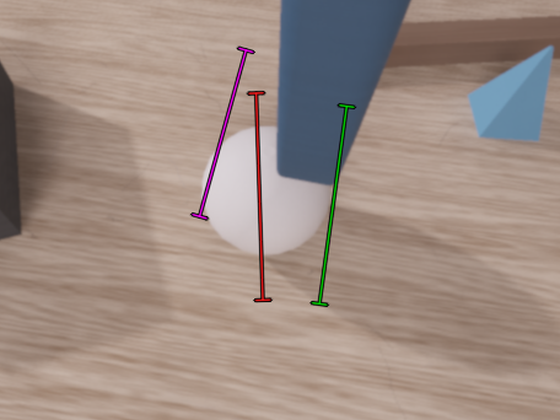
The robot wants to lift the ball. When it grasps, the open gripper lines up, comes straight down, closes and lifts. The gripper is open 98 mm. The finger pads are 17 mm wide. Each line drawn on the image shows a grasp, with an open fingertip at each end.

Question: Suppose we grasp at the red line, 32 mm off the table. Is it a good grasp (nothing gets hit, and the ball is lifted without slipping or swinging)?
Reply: Yes.
